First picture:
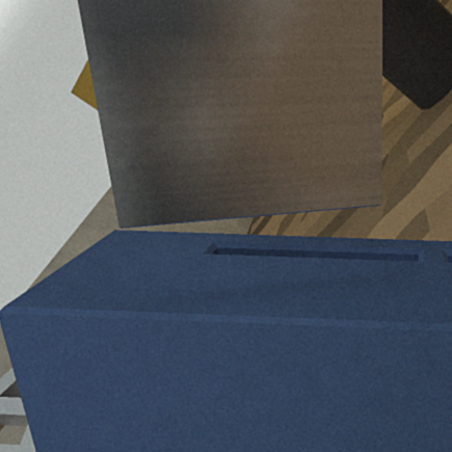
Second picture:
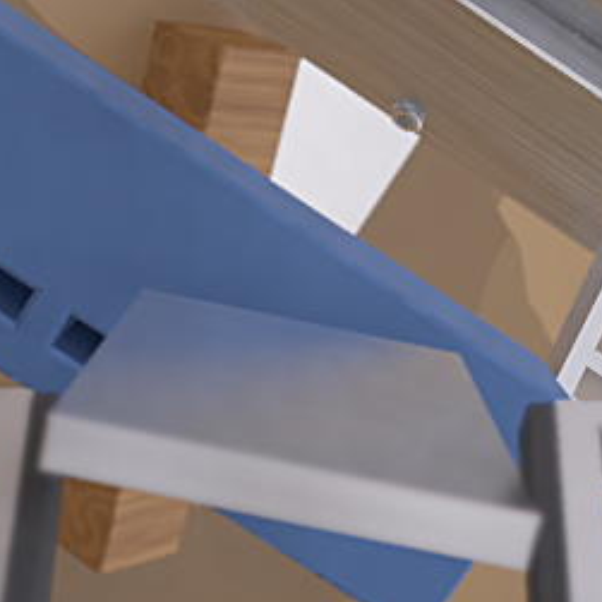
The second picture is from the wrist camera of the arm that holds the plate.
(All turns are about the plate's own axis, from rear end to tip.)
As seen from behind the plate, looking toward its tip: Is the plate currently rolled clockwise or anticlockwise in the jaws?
Clockwise
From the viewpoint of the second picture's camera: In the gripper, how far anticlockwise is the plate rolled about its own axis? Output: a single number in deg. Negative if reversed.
-11.0
